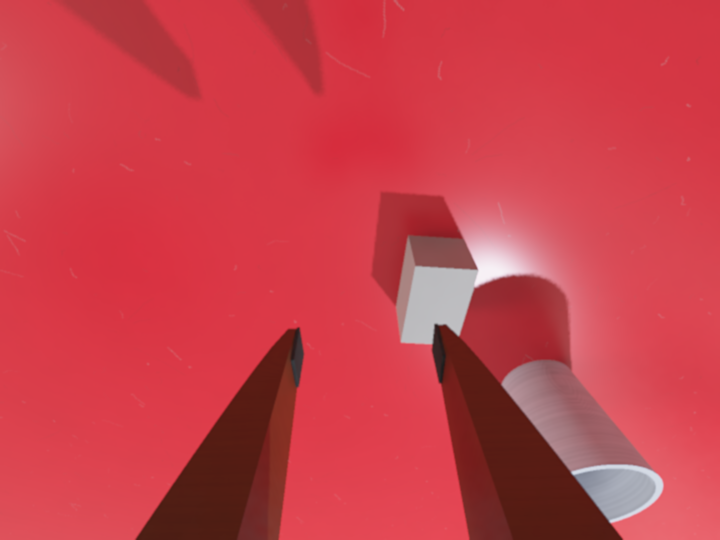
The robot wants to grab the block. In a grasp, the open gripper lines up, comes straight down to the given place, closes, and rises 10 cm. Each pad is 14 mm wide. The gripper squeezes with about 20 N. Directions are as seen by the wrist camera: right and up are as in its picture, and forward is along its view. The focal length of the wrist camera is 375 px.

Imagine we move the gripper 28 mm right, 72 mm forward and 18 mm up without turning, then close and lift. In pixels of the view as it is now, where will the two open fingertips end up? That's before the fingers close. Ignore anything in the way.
(371, 284) and (457, 282)

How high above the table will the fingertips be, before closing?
15 mm

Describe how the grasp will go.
A finger hits the block on the way in.

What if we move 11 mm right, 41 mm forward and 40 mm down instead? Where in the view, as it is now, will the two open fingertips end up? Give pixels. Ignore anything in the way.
(338, 407) and (439, 404)

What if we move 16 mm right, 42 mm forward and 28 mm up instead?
(348, 265) and (448, 262)

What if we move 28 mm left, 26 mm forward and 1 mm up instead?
(246, 326) and (355, 323)

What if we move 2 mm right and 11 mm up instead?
(306, 311) and (437, 307)

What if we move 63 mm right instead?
(474, 340) and (605, 337)

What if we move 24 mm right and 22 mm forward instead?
(366, 330) and (478, 327)

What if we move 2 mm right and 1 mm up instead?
(308, 338) and (439, 335)
